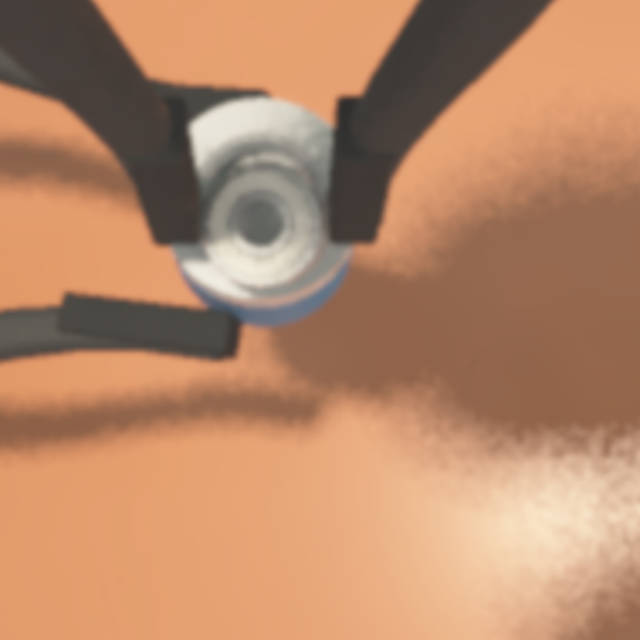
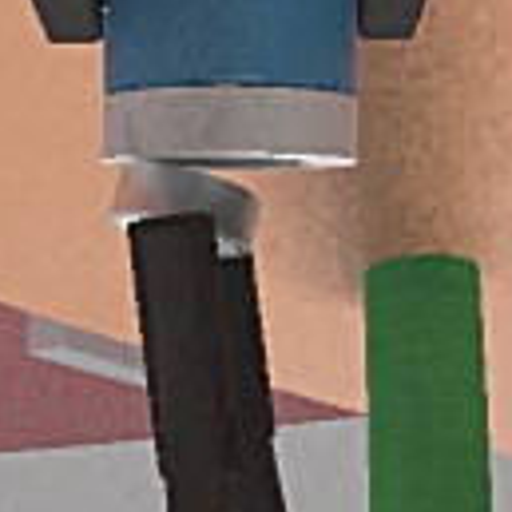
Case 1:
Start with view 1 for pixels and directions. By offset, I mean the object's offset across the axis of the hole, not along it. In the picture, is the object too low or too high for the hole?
It's too low in the picture.

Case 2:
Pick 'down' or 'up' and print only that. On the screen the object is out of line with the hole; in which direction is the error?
down

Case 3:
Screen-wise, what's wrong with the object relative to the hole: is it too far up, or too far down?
It's too far down on the screen.

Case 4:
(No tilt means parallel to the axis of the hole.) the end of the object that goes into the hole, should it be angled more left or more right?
left

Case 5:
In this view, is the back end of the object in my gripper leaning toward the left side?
Yes

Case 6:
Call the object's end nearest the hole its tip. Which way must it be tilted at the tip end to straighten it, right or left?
left

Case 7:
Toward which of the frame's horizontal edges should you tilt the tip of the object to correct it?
Toward the bottom edge

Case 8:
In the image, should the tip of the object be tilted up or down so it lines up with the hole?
down

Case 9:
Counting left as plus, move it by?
1.8 mm

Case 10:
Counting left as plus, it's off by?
-1.8 mm
